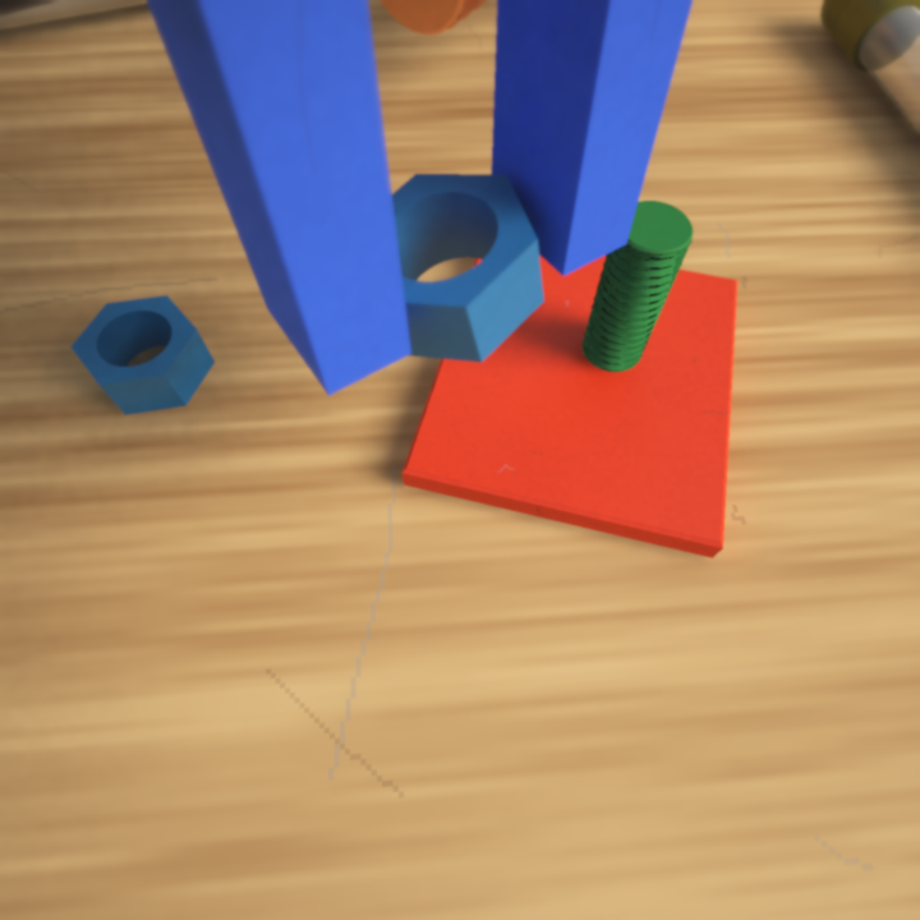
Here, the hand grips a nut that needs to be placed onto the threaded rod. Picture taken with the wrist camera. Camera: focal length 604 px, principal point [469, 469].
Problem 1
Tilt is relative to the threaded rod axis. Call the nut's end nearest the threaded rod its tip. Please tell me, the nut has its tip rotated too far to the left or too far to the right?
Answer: Too far to the right.

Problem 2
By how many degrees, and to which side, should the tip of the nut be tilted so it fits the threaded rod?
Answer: 10.9° to the left

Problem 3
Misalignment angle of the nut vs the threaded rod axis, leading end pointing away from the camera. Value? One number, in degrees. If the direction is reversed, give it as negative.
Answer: 4.8

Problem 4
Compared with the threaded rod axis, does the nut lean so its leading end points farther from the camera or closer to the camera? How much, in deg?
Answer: 4.8° farther

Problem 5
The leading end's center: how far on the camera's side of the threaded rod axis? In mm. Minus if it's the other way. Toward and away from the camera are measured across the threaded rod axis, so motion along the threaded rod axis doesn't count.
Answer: 18

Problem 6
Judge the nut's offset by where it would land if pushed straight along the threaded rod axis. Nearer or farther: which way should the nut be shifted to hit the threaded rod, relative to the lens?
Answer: Farther

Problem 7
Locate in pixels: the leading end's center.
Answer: [457, 297]

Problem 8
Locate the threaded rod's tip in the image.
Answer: [655, 224]

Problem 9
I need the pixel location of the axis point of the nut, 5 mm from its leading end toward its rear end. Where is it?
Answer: [444, 253]

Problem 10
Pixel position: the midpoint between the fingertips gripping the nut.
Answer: [454, 291]

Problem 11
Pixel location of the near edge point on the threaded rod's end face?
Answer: [652, 250]

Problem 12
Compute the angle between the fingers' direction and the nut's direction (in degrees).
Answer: 11.5

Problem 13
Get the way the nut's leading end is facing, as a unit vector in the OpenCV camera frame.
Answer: [0.18, 0.43, 0.88]

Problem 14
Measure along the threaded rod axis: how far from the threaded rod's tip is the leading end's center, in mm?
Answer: 4 mm

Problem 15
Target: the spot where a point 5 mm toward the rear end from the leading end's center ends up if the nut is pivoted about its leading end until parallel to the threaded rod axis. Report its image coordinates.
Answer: [457, 250]

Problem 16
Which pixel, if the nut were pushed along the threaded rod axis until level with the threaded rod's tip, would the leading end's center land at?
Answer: [457, 327]
